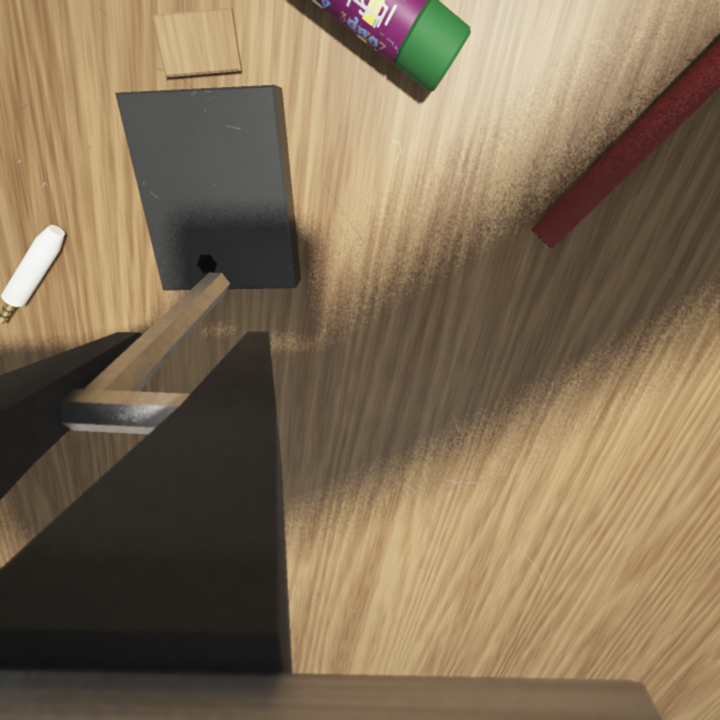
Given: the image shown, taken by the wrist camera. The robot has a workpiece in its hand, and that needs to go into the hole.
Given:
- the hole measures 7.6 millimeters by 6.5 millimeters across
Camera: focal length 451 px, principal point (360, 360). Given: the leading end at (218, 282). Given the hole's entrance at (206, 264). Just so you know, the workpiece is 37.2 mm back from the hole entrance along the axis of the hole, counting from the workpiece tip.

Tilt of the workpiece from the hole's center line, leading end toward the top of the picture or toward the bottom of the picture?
up
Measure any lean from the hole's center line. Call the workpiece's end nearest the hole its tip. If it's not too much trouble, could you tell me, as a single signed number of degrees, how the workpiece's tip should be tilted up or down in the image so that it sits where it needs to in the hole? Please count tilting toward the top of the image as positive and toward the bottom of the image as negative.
-4°
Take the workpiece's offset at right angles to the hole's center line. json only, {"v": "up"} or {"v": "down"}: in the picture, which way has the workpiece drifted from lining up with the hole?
{"v": "up"}
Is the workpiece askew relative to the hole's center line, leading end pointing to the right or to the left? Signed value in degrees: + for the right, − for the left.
2
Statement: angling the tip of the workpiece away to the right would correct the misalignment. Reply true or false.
false
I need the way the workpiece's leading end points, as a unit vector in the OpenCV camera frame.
[0.10, -0.52, 0.85]
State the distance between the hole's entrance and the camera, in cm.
17.5 cm
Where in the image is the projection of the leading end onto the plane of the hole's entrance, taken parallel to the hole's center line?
(253, 251)
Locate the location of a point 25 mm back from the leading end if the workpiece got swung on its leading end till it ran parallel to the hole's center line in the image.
(181, 315)
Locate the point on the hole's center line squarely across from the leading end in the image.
(159, 298)
